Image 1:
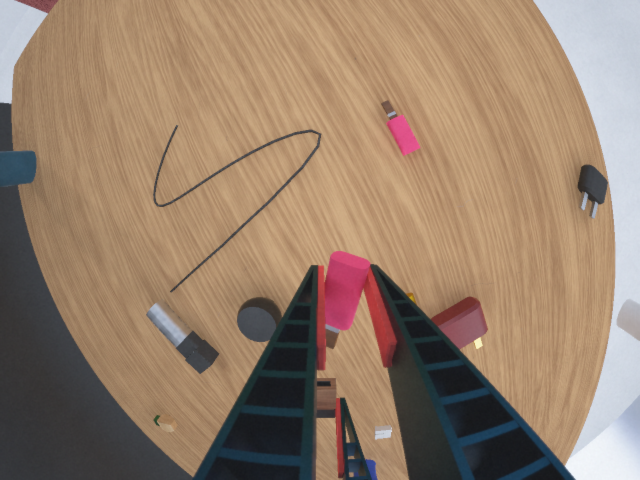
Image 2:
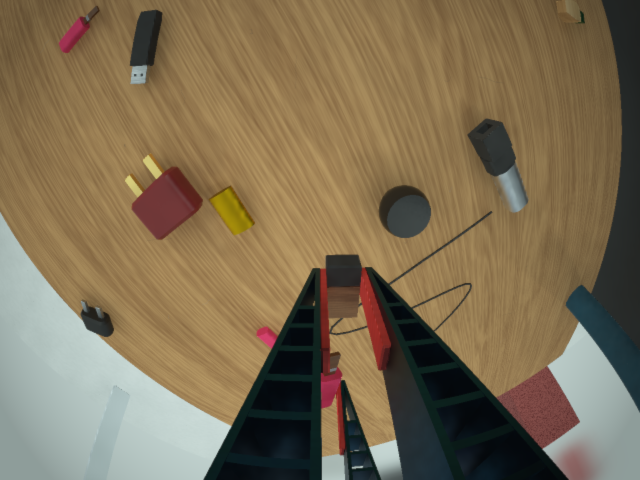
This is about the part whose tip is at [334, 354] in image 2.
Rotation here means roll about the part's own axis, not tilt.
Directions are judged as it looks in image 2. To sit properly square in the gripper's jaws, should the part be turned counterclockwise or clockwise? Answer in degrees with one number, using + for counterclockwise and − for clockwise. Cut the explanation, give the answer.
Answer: -24.0

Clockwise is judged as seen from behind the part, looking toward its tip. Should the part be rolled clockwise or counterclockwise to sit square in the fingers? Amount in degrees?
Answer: 24.0° counterclockwise
